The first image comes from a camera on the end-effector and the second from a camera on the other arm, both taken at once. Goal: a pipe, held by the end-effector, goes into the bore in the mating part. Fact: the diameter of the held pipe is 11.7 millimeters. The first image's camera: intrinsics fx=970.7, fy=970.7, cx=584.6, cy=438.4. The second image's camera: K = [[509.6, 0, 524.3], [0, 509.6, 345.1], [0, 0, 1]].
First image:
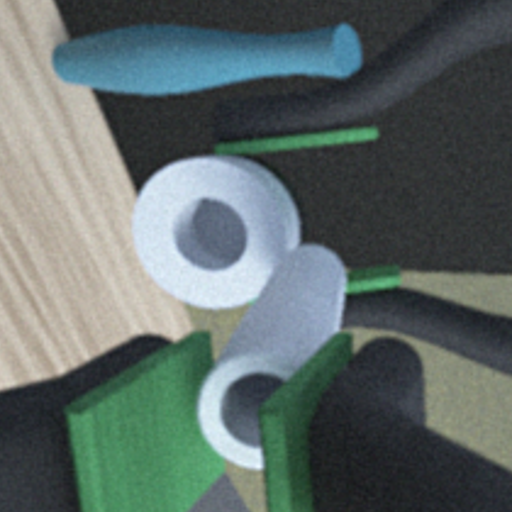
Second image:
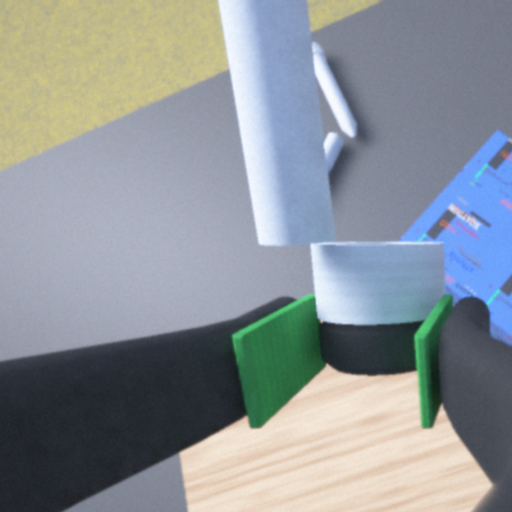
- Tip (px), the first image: (310, 278)
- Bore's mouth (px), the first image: (210, 235)
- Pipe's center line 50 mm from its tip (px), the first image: (288, 340)
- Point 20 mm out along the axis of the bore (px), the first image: (177, 250)
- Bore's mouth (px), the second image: (379, 243)
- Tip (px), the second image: (298, 241)
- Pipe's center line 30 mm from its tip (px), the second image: (269, 36)
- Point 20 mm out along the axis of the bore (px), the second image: (372, 134)
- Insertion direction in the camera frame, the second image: [0.00, 0.98, 0.22]
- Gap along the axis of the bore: 0.7 mm
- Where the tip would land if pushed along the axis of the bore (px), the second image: (298, 245)
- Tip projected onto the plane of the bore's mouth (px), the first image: (311, 278)
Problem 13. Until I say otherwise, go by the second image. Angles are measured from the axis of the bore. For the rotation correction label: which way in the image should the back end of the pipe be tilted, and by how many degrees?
Right, 2°
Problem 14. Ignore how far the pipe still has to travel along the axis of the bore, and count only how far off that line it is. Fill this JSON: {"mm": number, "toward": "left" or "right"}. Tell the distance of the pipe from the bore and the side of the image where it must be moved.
{"mm": 13.8, "toward": "right"}
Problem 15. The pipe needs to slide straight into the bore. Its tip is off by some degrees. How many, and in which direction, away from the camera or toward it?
5 degrees, away from the camera.
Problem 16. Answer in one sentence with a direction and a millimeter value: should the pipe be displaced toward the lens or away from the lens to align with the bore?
It should be displaced 11.3 mm away from the lens.
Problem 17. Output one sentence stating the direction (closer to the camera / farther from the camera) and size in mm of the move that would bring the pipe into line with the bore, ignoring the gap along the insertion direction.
Move it 11.3 mm farther from the camera.
